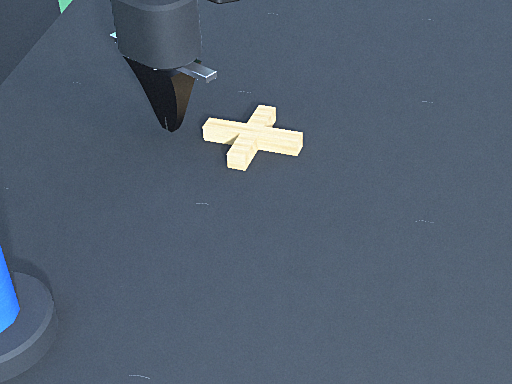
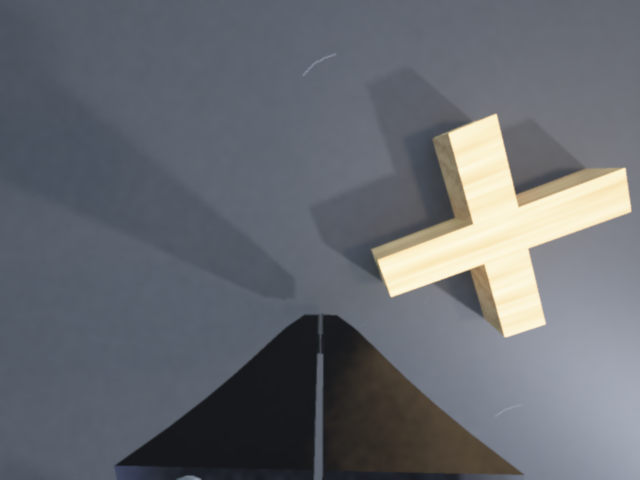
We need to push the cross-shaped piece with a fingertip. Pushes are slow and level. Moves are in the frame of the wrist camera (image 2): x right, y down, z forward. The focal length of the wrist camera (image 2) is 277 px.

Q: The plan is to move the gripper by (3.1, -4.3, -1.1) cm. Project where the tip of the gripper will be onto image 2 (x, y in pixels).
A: (402, 218)

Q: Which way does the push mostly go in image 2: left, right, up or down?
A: up

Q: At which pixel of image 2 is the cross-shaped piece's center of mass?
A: (489, 232)

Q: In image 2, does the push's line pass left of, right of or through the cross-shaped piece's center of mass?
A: Left of it

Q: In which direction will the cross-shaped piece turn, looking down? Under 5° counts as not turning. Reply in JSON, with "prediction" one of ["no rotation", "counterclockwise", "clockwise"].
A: {"prediction": "clockwise"}

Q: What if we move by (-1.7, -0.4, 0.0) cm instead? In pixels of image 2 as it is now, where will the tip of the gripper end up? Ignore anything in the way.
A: (279, 314)
